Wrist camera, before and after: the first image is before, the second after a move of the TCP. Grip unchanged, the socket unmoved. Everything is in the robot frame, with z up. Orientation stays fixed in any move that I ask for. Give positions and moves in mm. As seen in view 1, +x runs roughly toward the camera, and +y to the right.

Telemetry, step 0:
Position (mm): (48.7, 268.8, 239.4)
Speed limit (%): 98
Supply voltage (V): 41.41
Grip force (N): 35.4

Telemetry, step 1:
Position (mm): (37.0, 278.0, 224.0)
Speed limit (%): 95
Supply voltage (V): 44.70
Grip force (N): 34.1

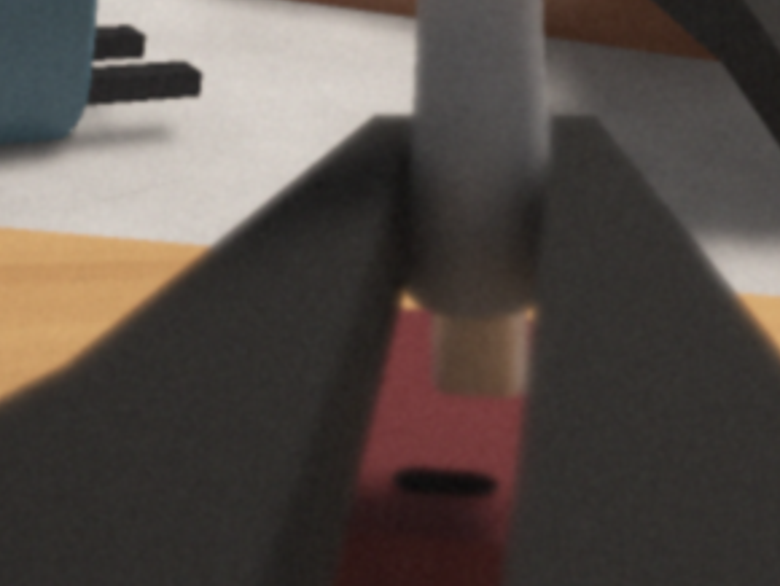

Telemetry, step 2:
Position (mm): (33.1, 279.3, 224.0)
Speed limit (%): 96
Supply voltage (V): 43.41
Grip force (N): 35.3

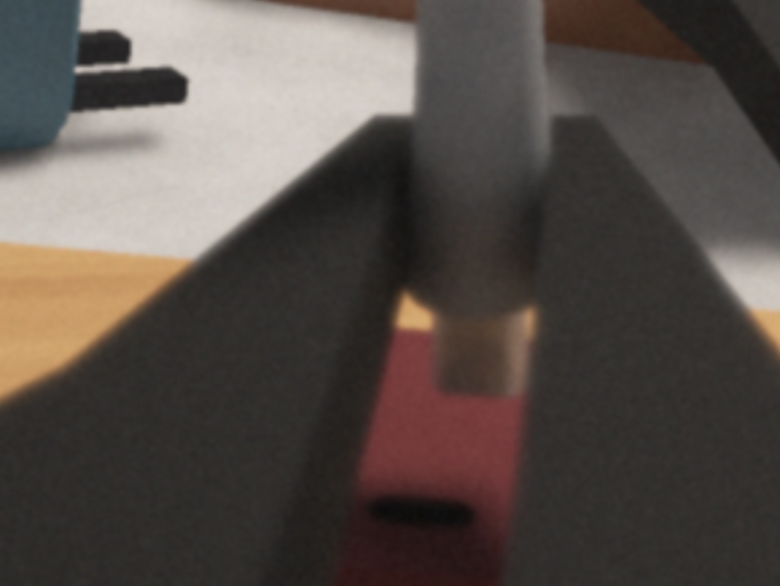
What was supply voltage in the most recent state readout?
43.41 V

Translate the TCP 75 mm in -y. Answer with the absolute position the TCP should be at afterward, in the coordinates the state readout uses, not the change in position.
(33.1, 204.3, 224.0)

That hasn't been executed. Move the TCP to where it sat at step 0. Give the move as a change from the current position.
(15.6, -10.5, 15.4)
